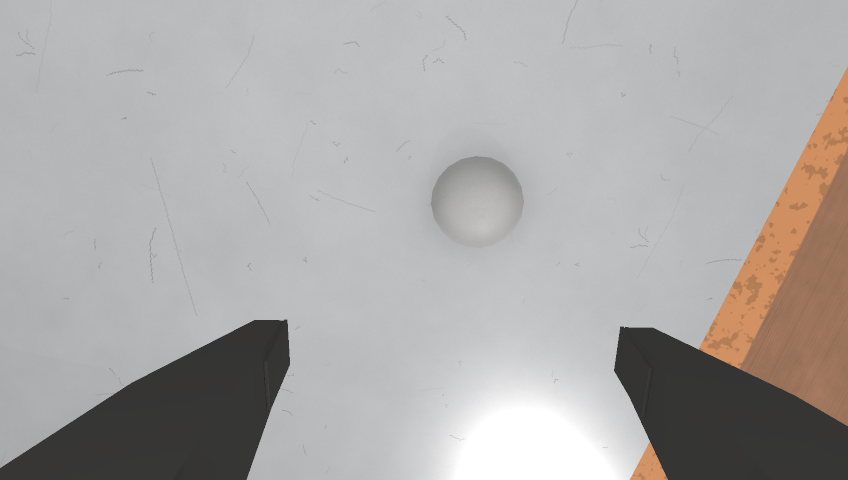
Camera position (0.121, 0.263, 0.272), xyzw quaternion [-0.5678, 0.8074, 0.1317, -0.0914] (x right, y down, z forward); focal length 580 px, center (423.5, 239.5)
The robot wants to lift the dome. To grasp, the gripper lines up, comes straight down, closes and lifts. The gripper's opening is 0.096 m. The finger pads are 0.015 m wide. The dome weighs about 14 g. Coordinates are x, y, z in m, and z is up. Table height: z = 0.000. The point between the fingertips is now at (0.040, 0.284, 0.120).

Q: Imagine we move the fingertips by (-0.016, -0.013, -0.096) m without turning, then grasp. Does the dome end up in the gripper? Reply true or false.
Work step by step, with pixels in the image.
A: Open fingertips: (376, 259) and (587, 264)
Their height above the table: 0.024 m
Way in: clear.
Between the pads: nothing. They close 0.008 m short of it.
Answer: false

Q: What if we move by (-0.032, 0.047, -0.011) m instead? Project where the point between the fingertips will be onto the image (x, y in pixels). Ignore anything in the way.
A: (349, 451)

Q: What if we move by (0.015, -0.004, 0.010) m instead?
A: (452, 312)
